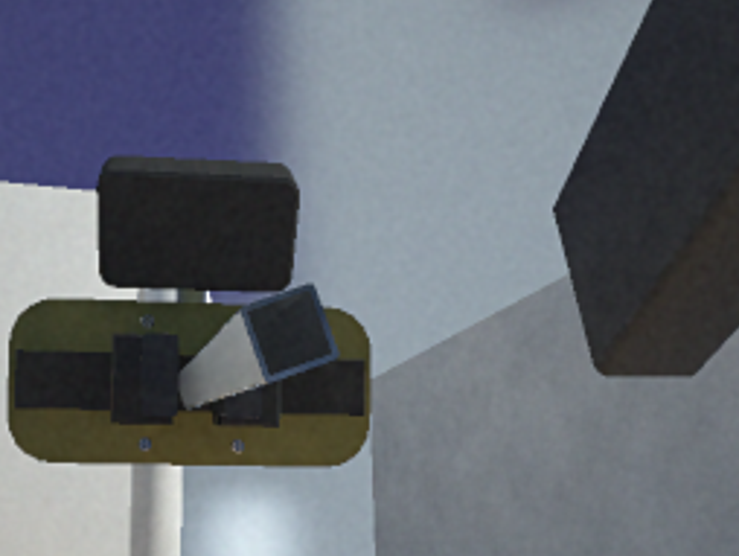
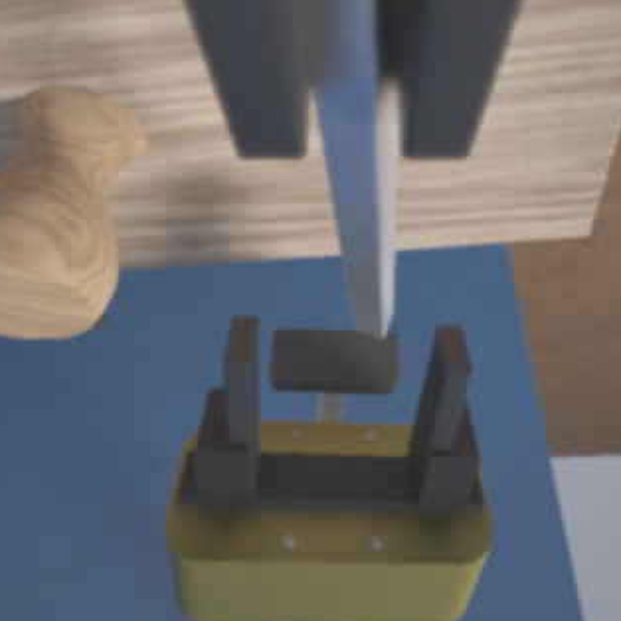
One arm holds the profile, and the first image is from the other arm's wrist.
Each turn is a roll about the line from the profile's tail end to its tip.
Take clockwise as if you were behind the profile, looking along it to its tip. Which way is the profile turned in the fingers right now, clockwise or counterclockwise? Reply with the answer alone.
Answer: Clockwise

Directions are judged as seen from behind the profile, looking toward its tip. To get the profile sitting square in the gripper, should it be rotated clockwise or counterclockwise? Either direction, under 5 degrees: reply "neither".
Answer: Counterclockwise

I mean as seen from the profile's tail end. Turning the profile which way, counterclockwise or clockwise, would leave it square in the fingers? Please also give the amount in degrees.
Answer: Counterclockwise, 21.0 degrees

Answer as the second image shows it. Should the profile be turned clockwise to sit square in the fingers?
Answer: No

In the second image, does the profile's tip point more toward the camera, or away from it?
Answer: Away
